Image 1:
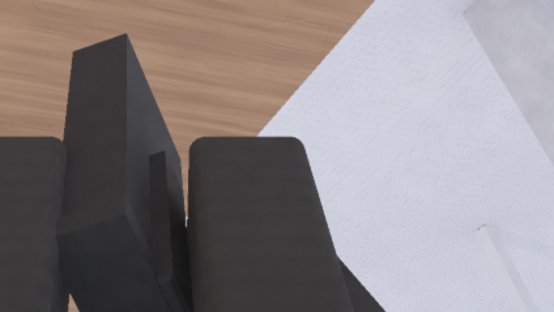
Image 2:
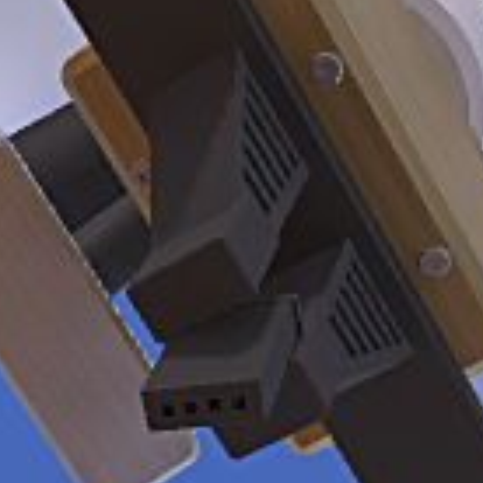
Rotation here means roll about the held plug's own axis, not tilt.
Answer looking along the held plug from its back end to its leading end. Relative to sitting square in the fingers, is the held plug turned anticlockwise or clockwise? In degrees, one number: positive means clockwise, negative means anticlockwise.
-21

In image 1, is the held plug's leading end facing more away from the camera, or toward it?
Away

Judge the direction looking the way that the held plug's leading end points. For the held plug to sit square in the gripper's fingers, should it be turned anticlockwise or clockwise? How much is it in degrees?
Clockwise, 21°

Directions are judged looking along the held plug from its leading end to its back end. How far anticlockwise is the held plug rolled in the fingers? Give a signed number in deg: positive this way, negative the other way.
-21
